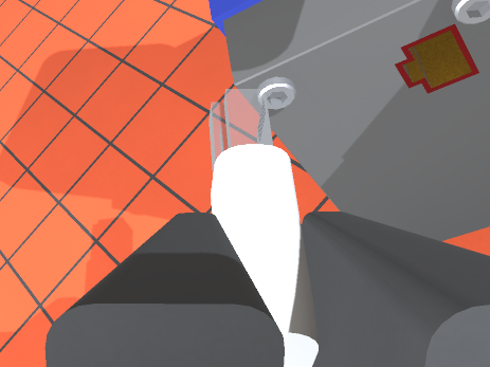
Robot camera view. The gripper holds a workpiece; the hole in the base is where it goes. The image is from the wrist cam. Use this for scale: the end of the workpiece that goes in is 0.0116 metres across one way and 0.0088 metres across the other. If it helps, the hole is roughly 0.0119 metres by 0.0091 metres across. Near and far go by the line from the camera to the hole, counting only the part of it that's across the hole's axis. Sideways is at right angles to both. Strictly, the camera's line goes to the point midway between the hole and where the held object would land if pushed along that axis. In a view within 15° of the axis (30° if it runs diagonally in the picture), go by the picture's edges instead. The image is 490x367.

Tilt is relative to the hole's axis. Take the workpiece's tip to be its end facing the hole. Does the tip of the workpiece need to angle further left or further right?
Further left
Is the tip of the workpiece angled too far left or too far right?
Too far right
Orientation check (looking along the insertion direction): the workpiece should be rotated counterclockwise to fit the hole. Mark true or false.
True
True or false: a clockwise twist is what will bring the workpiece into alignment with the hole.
False
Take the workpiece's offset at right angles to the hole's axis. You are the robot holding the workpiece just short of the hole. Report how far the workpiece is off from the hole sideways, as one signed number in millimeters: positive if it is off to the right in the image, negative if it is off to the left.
-34 mm
